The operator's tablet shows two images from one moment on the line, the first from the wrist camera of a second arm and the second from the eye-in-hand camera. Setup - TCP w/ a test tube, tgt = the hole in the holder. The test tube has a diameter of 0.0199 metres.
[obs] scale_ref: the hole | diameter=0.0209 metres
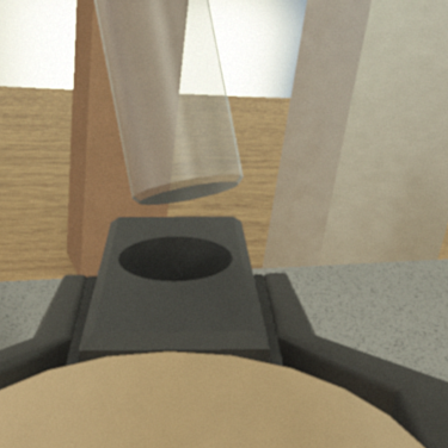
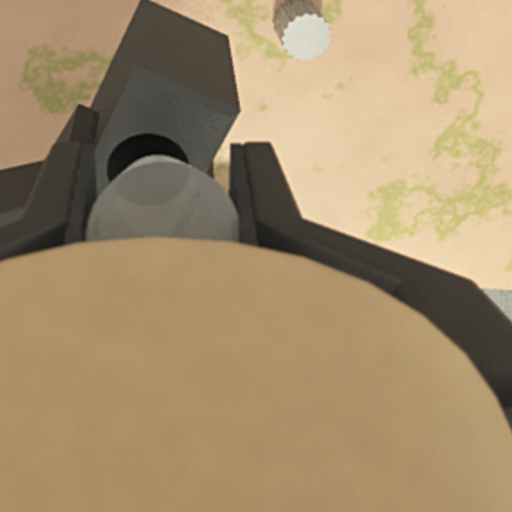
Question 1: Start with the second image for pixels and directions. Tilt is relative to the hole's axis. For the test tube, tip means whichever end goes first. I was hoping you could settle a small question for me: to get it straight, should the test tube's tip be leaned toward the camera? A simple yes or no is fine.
Yes
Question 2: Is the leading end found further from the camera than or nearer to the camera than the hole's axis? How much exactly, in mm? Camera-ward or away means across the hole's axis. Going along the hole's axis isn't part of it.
Further, 0.5 mm
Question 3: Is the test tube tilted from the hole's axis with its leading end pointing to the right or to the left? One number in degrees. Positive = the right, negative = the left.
0
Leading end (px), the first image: (188, 193)
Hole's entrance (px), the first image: (175, 257)
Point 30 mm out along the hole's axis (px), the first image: (173, 90)
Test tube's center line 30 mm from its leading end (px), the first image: (156, 28)
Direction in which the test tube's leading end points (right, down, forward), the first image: [0.19, 0.98, -0.01]
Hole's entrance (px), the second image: (148, 170)
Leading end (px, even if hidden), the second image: (157, 197)
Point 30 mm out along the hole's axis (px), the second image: (145, 237)
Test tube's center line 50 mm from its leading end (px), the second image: (160, 212)
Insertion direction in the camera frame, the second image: [-0.02, -0.48, 0.88]
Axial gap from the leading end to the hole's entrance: 12.0 mm
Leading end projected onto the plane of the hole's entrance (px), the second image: (158, 172)
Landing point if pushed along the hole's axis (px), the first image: (189, 256)
